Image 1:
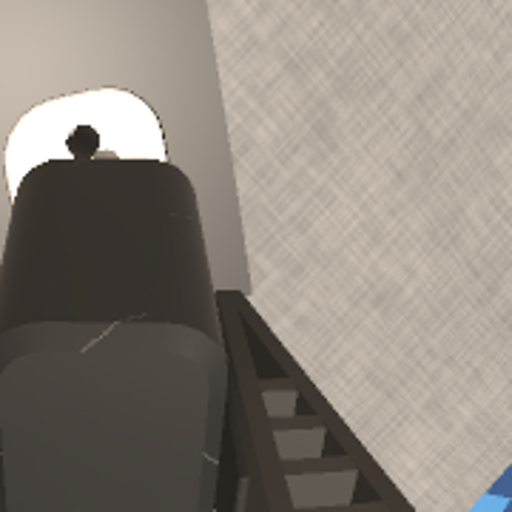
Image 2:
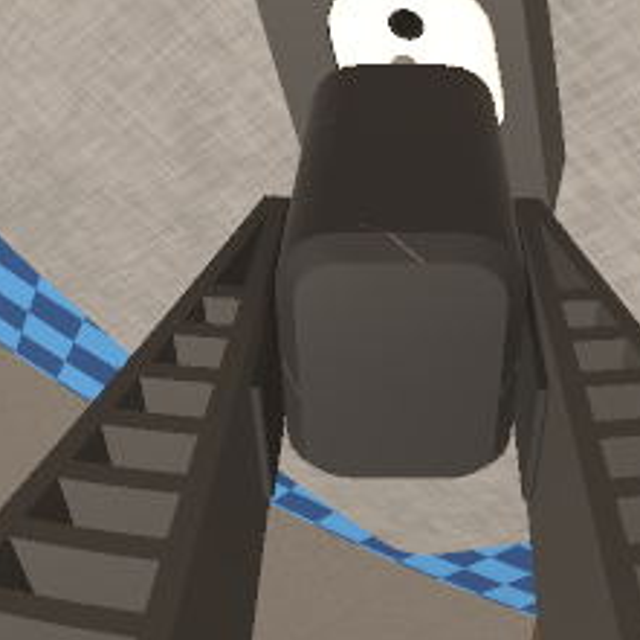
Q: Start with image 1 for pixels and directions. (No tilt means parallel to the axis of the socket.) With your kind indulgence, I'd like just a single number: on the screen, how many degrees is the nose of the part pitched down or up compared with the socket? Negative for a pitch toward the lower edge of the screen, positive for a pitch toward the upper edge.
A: +12°

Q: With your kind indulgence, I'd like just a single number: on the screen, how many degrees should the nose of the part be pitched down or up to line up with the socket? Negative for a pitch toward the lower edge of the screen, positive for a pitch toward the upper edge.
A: -12°

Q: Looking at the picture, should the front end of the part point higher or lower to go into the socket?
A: lower

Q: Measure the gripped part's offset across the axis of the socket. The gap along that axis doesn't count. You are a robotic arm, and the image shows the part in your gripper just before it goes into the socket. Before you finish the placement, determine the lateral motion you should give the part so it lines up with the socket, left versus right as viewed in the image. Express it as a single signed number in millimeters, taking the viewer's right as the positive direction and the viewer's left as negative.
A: +1.2 mm

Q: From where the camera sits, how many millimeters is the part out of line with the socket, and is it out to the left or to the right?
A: 1.2 mm, to the left

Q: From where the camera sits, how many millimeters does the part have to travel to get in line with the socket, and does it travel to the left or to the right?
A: 1.2 mm, to the right

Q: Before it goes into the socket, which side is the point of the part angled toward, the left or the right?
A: It's angled toward the right.

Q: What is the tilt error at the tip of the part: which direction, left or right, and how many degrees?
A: Right, 15°

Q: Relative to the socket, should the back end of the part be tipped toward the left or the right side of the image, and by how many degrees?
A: Toward the right side, 15 degrees

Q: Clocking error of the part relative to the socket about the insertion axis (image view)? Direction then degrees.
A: CW 9 deg

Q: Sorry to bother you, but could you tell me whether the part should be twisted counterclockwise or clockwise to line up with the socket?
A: Counterclockwise
